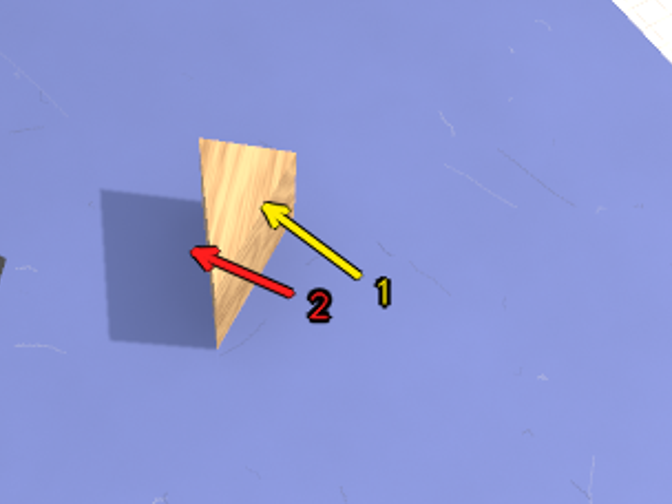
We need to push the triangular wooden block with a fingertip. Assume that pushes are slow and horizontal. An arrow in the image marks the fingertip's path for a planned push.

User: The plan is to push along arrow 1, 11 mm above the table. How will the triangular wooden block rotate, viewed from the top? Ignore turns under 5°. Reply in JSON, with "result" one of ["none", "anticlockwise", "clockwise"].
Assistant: {"result": "anticlockwise"}
